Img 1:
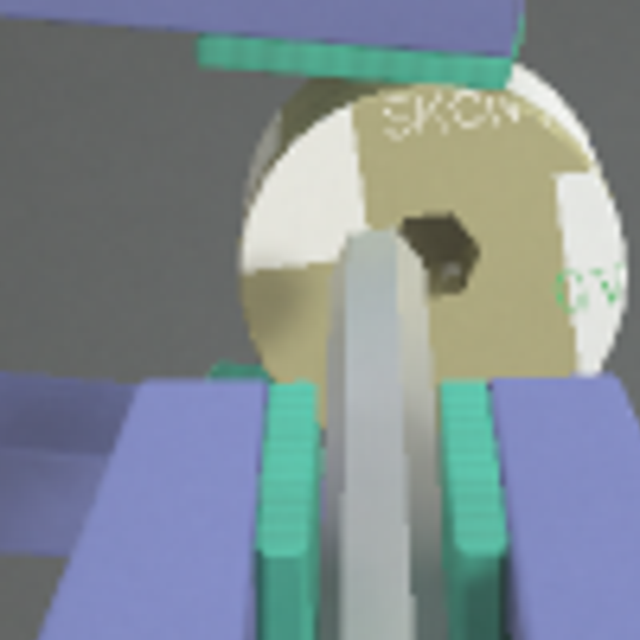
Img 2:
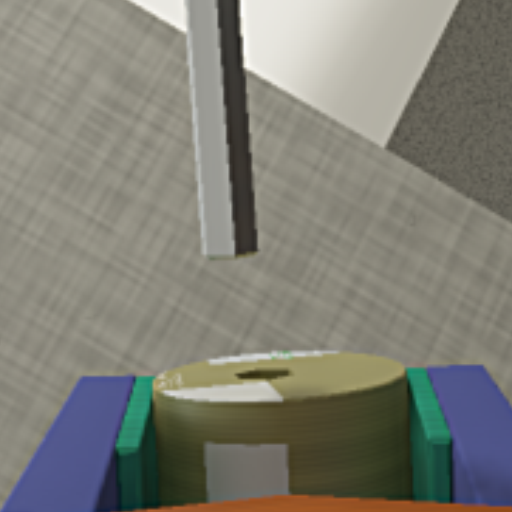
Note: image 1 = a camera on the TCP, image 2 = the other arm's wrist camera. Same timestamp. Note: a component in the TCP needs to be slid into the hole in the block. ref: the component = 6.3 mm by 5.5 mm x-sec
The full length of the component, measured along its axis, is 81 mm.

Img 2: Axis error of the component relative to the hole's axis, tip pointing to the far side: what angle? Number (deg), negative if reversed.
1
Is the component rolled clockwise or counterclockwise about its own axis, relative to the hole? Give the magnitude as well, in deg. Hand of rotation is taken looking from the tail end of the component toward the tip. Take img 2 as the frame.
Counterclockwise, 1°
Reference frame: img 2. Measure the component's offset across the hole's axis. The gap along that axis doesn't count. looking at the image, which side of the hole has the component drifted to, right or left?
left
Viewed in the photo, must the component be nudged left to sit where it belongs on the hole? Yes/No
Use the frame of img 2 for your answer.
No
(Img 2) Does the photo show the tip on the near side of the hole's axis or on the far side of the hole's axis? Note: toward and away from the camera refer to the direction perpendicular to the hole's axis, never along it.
Near side
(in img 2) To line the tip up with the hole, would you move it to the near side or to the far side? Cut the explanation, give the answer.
Far side
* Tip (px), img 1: [376, 268]
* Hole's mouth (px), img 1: [433, 255]
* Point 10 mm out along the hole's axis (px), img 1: [439, 297]
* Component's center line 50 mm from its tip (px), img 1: [382, 538]
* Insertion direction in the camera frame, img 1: [0.02, -0.14, 0.99]
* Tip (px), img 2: [230, 256]
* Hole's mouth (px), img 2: [264, 374]
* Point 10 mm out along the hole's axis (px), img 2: [259, 283]
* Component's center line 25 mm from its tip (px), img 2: [213, 21]
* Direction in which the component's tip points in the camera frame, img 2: [0.07, 1.00, 0.01]
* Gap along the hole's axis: 13.5 mm
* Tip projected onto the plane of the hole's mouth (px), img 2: [238, 383]
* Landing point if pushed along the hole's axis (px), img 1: [372, 214]
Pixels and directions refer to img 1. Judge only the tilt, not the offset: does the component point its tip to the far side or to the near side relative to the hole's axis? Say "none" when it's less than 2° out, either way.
none
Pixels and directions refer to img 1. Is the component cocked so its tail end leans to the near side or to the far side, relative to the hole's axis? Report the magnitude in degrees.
Near side, 1°
